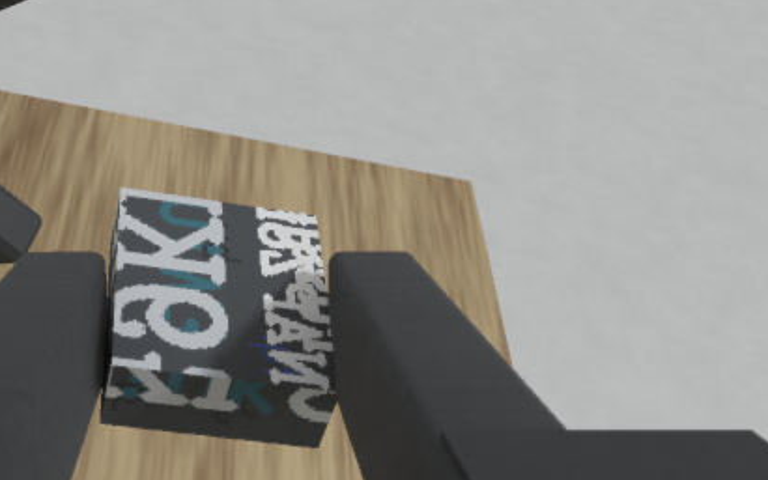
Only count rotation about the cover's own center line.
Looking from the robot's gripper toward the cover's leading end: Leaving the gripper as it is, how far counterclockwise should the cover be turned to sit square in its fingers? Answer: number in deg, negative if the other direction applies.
12
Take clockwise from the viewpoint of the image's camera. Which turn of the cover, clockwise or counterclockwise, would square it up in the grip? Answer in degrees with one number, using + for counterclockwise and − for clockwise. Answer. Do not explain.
12
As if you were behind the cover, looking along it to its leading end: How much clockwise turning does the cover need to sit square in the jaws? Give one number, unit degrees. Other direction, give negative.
-12
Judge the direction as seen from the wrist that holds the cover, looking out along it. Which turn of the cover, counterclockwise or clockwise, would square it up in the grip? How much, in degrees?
12° counterclockwise
